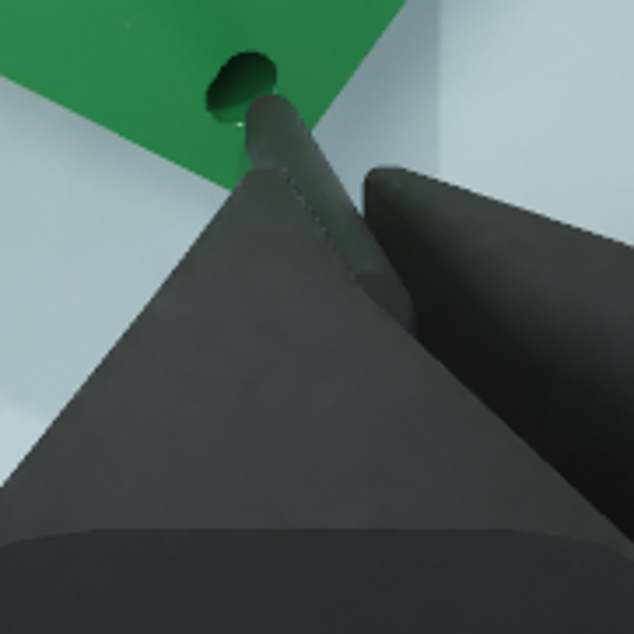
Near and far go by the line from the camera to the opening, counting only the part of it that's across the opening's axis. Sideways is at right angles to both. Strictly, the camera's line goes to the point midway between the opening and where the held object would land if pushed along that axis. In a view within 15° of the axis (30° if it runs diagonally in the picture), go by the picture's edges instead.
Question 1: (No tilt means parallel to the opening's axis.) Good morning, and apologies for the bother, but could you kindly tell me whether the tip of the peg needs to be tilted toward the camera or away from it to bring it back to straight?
Toward
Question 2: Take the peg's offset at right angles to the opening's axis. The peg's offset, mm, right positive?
1 mm
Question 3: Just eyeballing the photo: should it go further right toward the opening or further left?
It should go further left.
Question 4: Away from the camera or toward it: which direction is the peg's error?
Away from the camera.
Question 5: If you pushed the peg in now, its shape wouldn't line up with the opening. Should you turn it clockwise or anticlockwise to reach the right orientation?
Turn it clockwise.
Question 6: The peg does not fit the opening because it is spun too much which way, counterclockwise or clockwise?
counterclockwise
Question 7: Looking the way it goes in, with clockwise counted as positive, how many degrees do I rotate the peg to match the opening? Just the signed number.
+32
